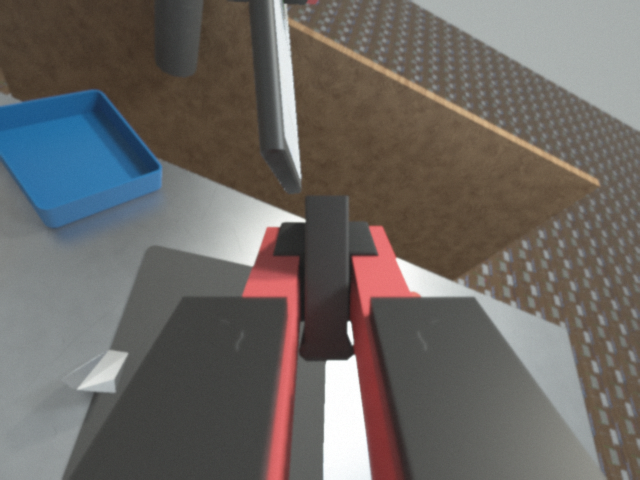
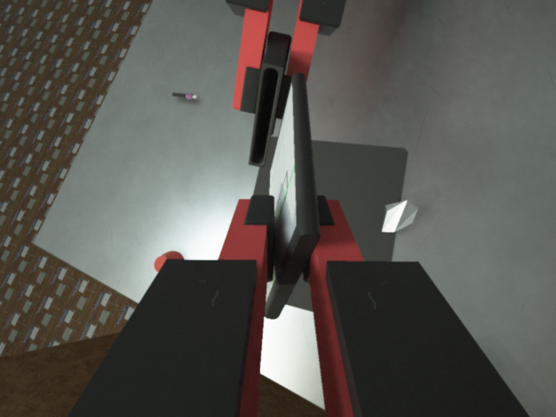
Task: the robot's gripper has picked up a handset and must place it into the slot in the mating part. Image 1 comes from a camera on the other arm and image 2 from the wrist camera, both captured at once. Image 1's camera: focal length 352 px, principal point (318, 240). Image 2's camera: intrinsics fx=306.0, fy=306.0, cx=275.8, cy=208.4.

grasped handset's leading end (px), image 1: (286, 178)
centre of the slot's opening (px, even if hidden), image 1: (324, 211)
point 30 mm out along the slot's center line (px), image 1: (324, 132)
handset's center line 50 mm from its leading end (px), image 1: (275, 41)
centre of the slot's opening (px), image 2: (263, 123)
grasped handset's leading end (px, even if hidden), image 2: (285, 128)
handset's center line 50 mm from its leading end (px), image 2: (286, 189)
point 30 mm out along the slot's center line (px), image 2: (256, 153)
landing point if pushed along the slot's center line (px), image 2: (287, 118)
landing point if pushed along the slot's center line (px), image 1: (286, 209)
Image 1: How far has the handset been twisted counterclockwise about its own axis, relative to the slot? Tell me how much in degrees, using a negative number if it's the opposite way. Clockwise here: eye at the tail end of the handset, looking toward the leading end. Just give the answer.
-1
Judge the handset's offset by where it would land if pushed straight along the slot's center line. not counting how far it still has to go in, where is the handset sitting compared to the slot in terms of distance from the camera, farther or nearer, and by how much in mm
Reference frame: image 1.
nearer, 6.3 mm
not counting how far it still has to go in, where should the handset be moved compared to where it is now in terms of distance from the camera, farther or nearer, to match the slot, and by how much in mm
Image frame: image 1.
farther, 6.3 mm
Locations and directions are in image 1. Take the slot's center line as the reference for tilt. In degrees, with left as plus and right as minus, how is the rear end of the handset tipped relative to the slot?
+5°
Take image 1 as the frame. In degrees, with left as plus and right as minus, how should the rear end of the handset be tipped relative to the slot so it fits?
-5°
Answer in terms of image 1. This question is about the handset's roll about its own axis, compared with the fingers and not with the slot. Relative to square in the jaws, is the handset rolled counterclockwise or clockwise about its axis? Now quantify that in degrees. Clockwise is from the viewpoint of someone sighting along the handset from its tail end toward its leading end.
clockwise, 12°
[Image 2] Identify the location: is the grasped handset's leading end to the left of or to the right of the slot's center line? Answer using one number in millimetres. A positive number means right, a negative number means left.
13.8
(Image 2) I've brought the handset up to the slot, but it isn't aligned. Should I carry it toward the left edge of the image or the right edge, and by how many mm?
The left edge, 13.8 mm
